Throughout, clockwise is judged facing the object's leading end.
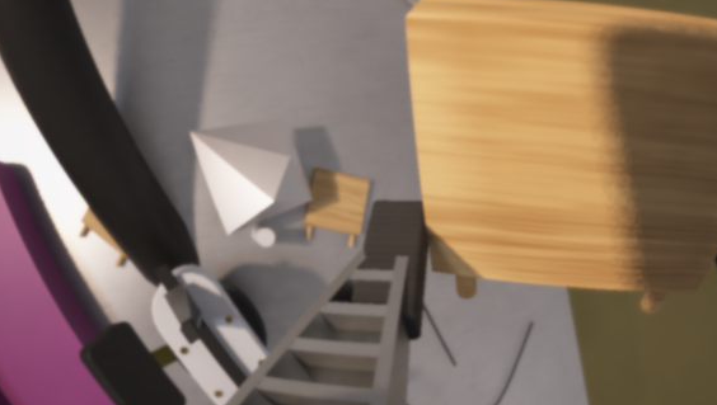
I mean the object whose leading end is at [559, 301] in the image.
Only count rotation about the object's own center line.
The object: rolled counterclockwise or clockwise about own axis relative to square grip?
counterclockwise
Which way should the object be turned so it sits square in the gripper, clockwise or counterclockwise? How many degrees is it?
9.0 deg clockwise
